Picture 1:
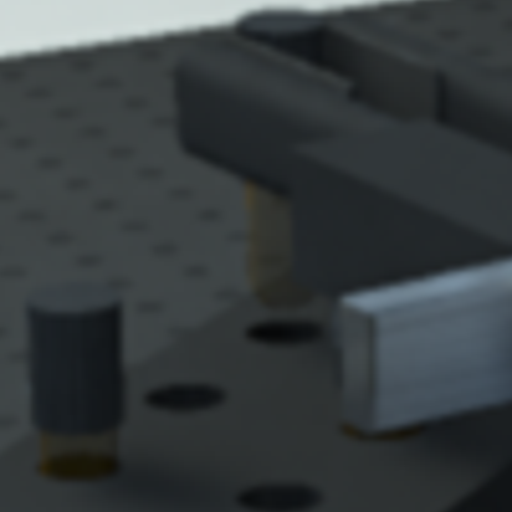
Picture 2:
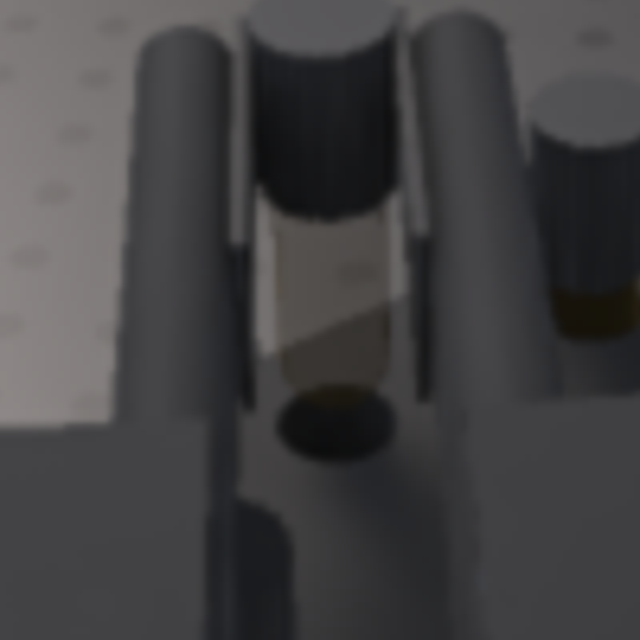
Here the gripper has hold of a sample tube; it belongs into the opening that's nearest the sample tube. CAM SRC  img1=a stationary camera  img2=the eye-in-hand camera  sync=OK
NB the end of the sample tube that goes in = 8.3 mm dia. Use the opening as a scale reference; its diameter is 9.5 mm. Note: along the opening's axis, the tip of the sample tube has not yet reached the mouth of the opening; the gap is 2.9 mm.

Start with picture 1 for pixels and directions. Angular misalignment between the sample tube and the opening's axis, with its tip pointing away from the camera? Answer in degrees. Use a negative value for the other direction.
0
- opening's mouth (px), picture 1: (285, 332)
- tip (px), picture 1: (285, 308)
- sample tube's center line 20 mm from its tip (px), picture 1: (282, 141)
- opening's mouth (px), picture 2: (337, 423)
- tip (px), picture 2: (336, 395)
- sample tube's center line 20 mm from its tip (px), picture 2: (328, 183)
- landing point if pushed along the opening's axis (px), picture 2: (337, 423)
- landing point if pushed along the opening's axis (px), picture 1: (285, 332)
